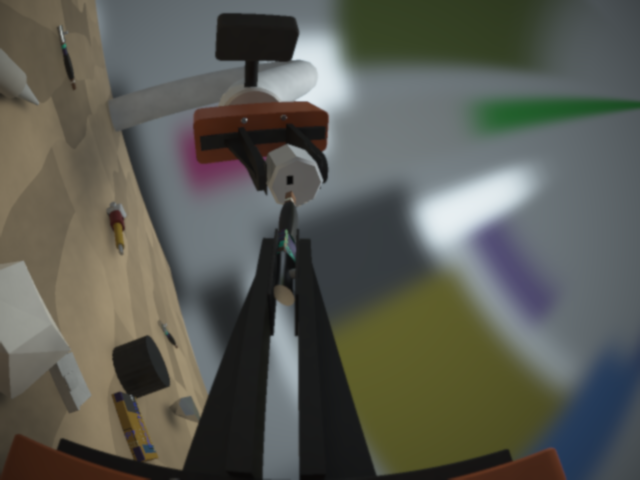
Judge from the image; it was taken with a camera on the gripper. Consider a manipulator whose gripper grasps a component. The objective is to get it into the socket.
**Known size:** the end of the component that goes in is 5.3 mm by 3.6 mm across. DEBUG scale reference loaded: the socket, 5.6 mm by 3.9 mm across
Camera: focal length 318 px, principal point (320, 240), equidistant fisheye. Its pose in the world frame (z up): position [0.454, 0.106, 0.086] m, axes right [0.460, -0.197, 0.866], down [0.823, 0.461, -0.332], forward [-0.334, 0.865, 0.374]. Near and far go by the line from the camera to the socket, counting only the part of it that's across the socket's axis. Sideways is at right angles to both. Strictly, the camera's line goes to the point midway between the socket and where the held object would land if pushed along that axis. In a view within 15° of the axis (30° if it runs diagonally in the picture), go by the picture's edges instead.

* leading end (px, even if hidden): (290, 195)
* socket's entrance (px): (289, 180)
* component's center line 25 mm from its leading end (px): (288, 219)
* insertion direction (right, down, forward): [-0.32, -0.56, 0.77]
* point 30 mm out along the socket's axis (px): (304, 203)
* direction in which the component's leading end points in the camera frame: [-0.04, -0.58, 0.82]
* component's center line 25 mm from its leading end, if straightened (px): (304, 218)
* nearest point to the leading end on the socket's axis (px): (298, 194)
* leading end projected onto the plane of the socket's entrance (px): (282, 180)
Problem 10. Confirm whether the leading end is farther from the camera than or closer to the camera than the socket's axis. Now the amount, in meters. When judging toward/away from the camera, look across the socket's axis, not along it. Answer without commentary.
0.002 m closer
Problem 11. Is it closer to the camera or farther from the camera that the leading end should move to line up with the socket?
farther
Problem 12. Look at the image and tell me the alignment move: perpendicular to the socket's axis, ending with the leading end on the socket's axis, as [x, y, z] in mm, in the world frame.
[1.1, 0.3, 4.3]
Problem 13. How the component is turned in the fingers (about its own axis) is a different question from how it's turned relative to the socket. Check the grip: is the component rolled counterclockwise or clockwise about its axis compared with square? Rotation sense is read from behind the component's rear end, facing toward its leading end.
counterclockwise
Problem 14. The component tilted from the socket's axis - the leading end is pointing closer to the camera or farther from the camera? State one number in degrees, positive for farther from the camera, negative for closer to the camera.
8
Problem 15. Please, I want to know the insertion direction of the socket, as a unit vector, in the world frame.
[-0.86, 0.47, 0.19]
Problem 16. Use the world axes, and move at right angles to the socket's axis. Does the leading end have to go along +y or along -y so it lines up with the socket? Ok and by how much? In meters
0.000 m
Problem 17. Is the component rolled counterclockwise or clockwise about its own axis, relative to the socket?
counterclockwise
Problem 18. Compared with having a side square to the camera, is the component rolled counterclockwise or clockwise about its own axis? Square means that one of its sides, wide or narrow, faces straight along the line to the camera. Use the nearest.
counterclockwise
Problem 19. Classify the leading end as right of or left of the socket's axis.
left
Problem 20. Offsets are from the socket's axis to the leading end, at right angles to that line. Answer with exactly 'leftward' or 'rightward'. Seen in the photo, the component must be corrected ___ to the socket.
rightward
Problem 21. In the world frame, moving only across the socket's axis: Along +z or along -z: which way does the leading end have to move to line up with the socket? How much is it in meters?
0.004 m +z
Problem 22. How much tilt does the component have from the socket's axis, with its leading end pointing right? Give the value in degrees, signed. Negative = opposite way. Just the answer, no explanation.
14
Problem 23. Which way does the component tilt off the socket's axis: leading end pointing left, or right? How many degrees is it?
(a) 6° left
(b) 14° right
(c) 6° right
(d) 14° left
b
